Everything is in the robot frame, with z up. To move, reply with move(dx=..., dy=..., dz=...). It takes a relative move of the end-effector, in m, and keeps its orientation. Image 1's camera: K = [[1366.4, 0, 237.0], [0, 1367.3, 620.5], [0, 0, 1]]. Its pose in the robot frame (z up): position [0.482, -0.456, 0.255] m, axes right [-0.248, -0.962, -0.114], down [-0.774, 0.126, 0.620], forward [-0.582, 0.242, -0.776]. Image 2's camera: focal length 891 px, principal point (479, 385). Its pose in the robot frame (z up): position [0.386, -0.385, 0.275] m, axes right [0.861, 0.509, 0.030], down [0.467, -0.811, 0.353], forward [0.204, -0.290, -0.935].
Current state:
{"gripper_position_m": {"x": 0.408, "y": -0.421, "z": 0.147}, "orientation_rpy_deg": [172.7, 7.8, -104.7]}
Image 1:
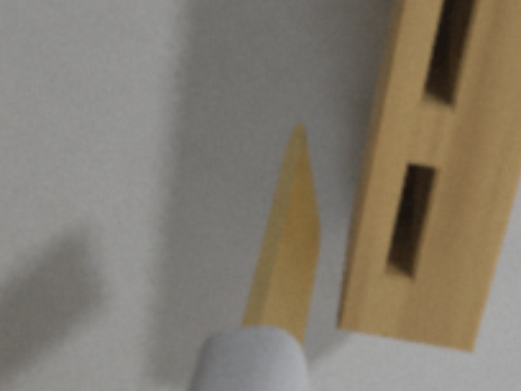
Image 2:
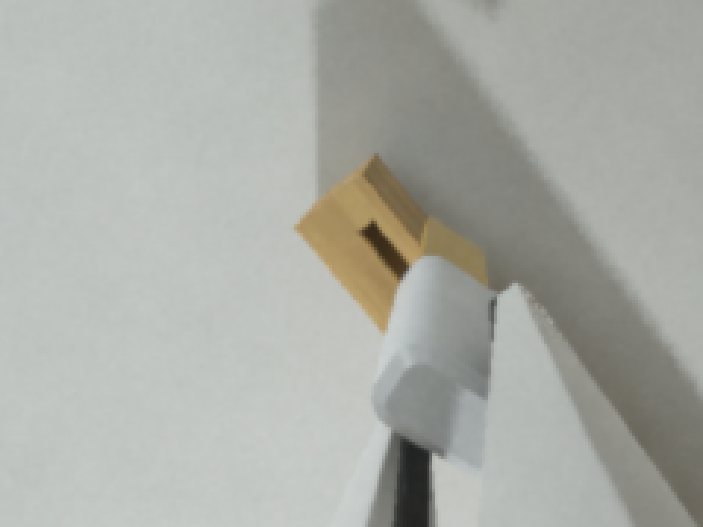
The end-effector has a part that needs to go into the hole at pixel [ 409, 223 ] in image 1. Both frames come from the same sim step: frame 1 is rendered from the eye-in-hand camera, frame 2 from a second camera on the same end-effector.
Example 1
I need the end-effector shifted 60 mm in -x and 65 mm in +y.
move(dx=-0.060, dy=0.065, dz=0.000)
